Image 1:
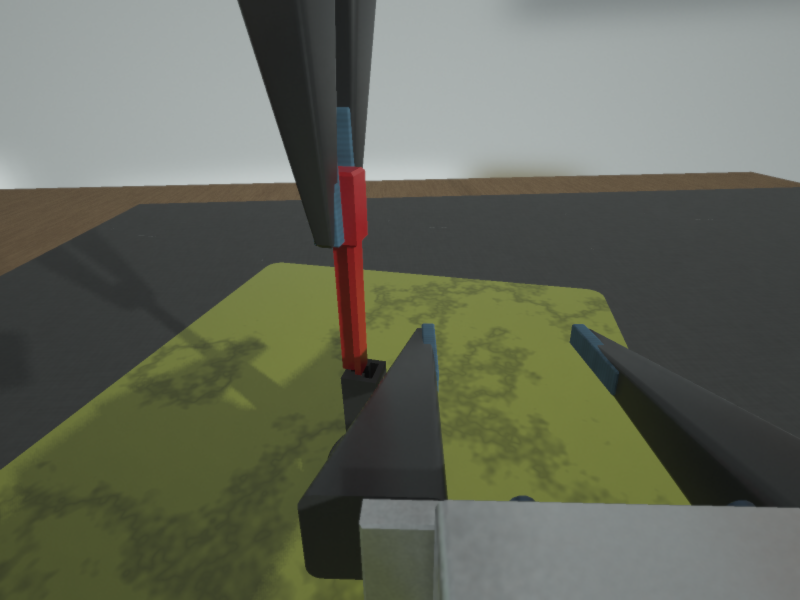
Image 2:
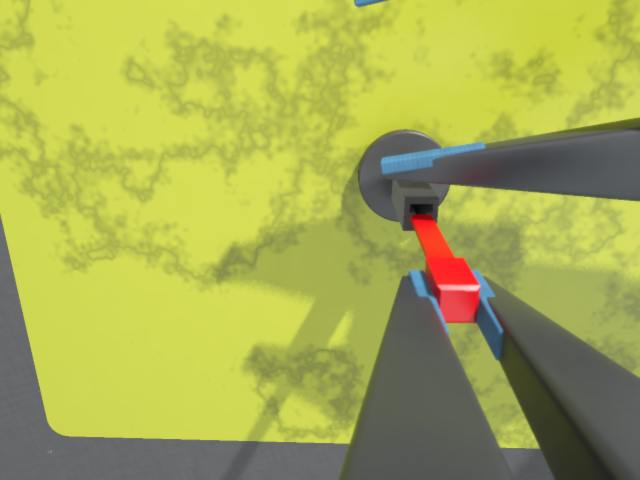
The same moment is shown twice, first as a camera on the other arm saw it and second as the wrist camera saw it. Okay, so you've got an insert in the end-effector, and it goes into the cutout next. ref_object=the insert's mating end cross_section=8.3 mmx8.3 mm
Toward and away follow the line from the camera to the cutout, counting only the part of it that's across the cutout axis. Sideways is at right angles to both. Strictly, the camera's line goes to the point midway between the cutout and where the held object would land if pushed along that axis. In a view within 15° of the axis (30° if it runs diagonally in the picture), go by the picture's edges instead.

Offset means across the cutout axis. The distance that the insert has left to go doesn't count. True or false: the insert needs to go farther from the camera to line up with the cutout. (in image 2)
False

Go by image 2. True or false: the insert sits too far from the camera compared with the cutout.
True

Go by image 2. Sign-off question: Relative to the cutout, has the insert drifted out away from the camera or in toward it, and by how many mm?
Out away from the camera, 3.5 mm

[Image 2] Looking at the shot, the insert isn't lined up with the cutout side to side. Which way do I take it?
Right

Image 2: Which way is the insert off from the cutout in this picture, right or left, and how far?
Left, 1.8 mm
